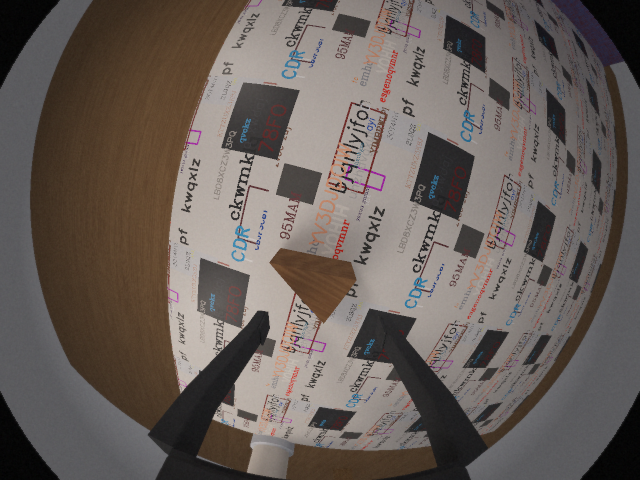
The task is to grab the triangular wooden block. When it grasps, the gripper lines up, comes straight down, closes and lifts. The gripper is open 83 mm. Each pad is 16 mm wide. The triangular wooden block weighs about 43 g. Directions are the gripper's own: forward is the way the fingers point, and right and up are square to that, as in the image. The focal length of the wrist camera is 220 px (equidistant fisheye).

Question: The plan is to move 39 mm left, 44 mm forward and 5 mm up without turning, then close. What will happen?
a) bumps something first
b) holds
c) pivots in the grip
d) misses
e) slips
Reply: a
